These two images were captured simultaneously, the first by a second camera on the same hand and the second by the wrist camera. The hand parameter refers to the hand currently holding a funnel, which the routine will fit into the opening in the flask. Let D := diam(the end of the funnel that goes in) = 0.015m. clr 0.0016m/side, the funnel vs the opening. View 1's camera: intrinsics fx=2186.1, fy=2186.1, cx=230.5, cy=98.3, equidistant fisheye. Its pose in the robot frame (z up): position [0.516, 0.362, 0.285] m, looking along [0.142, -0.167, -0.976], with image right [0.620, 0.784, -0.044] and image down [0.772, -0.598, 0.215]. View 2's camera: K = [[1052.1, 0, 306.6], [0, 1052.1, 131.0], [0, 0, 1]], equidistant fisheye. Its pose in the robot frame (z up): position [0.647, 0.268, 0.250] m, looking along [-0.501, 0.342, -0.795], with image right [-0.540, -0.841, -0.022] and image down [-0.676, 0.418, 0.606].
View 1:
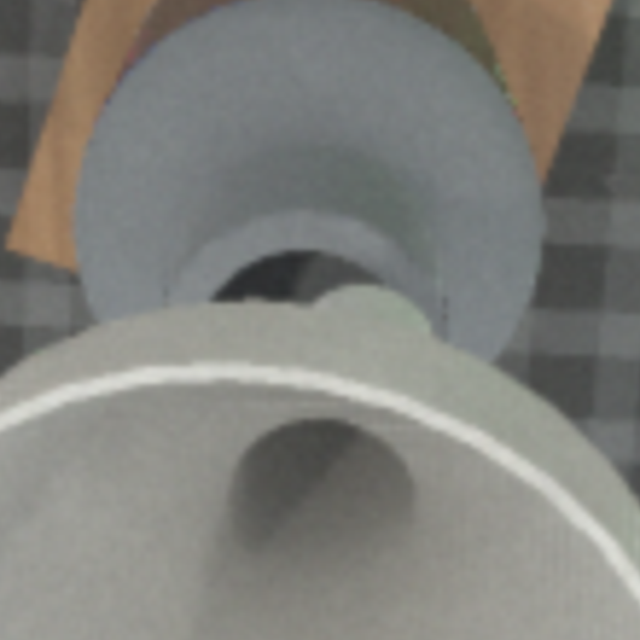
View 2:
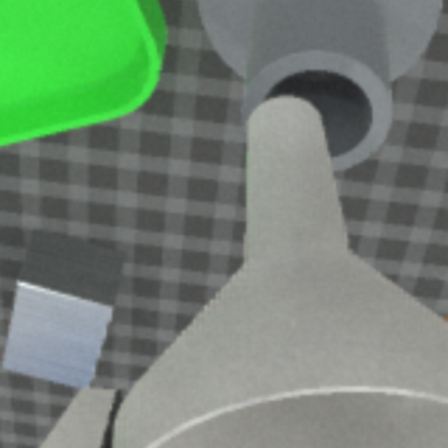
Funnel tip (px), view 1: (364, 354)
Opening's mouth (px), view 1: (303, 353)
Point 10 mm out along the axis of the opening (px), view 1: (301, 394)
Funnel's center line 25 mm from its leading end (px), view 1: (333, 467)
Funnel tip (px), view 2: (284, 126)
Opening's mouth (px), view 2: (316, 115)
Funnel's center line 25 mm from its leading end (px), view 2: (295, 233)
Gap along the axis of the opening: 2.5 mm
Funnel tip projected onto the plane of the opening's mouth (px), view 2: (285, 117)
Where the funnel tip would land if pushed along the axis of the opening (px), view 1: (363, 344)

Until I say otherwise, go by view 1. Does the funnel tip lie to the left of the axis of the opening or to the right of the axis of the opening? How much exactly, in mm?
5.1 mm right

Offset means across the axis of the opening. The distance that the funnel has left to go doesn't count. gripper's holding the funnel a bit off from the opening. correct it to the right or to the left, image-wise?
to the left

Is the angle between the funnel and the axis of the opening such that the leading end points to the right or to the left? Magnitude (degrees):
6 degrees right

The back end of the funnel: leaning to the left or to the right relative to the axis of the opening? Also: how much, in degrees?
6 degrees left
